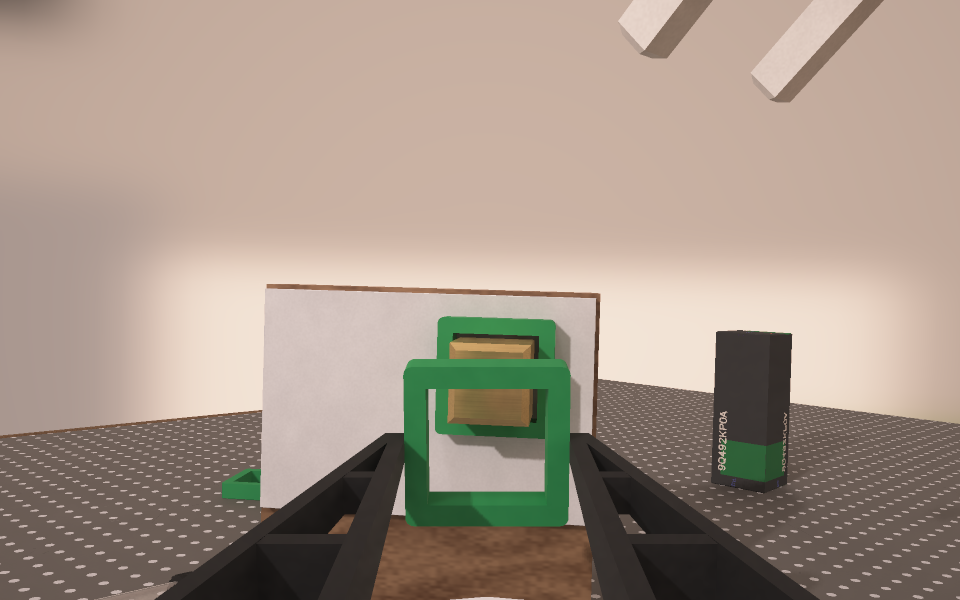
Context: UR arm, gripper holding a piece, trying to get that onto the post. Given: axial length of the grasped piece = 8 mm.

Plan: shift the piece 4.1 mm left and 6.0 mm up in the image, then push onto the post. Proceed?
No. Swing the piece's back end 6° left and 8° up in the image, pivoting on its leading end. Then make that move, and guide it straight on.
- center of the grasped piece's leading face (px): (486, 435)
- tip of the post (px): (488, 385)
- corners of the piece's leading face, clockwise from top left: (406, 358), (567, 358), (564, 511), (408, 511)
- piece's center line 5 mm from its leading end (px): (486, 443)

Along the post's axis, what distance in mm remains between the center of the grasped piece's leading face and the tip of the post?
Can't tell exactly from nearly end-on: probably 38 to 62 mm. A side view would help.
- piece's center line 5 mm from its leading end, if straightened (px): (484, 440)
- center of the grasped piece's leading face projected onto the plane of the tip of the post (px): (503, 407)
